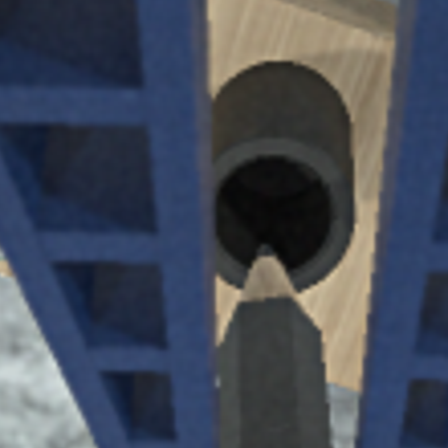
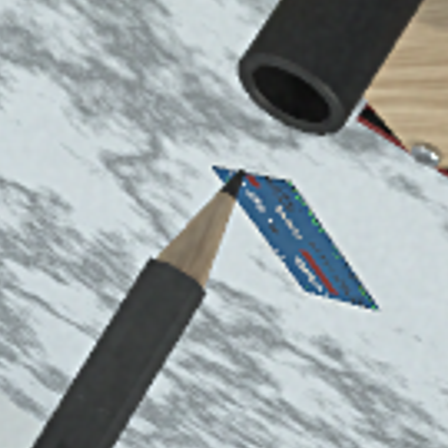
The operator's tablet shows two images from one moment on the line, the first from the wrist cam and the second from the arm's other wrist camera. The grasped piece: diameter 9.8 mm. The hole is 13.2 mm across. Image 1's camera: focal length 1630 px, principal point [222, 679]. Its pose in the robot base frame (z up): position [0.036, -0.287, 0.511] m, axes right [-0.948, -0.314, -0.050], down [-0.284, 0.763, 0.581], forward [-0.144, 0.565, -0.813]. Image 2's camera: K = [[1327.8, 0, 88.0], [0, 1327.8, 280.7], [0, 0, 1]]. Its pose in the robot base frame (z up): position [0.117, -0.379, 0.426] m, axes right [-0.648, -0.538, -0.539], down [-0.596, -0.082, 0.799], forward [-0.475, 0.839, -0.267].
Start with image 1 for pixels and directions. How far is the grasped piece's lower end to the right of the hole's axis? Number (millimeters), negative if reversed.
0
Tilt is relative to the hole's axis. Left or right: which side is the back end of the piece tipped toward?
Right
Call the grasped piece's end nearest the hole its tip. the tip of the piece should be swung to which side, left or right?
right
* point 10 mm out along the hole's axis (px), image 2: [255, 148]
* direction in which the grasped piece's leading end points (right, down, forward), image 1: [0.00, -0.66, 0.75]
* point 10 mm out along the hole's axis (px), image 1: [269, 251]
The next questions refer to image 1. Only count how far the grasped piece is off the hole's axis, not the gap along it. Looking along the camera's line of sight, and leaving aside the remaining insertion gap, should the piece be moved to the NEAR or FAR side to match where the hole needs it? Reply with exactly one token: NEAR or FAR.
FAR
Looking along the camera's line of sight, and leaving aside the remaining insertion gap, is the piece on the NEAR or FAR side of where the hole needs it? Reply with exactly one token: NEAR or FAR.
NEAR
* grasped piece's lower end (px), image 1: [265, 248]
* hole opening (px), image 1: [272, 218]
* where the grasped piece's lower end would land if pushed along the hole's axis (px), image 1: [269, 199]
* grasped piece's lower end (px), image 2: [242, 170]
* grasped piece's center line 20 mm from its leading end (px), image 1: [270, 347]
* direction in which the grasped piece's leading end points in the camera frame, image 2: [0.52, -0.84, 0.16]
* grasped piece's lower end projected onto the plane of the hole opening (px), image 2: [294, 92]
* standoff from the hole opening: 15 mm
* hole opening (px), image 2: [289, 97]
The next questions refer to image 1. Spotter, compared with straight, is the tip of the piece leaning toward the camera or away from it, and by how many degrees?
Toward the camera, 6°
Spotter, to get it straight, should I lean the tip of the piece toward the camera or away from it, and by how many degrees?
Away from the camera, 6°
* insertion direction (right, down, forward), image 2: [0.54, -0.80, 0.27]
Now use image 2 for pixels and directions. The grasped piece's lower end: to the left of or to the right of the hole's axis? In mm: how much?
0 mm
